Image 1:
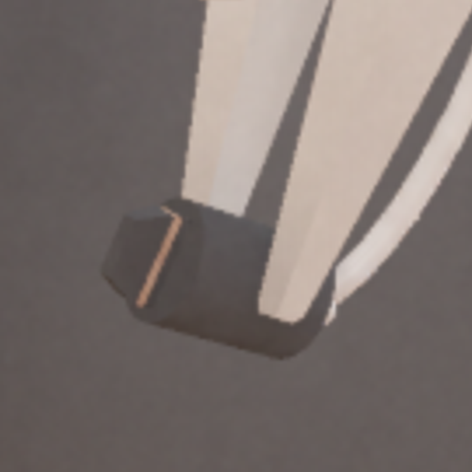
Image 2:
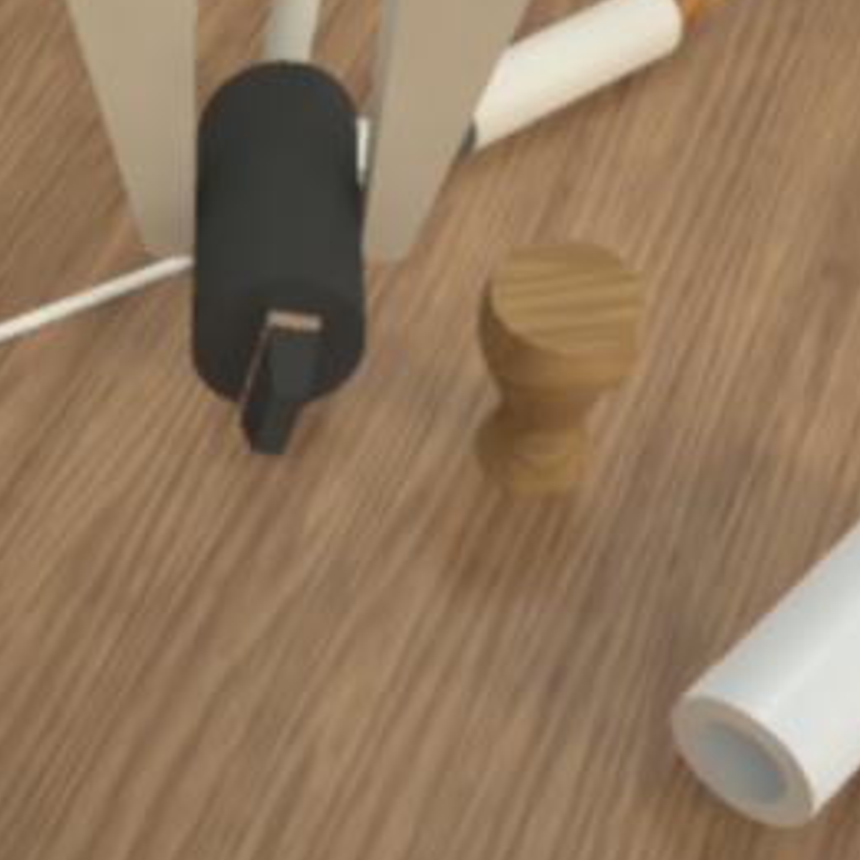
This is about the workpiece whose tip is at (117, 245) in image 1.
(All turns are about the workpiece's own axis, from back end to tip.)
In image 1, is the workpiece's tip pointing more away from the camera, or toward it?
Toward
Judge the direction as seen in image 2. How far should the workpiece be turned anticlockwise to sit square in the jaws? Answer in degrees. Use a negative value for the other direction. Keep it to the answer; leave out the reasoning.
+10
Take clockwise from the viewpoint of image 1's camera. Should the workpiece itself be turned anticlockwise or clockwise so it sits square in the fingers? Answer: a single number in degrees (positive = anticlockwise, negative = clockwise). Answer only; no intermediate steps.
+10
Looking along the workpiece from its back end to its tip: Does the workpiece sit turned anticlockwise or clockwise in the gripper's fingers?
Anticlockwise
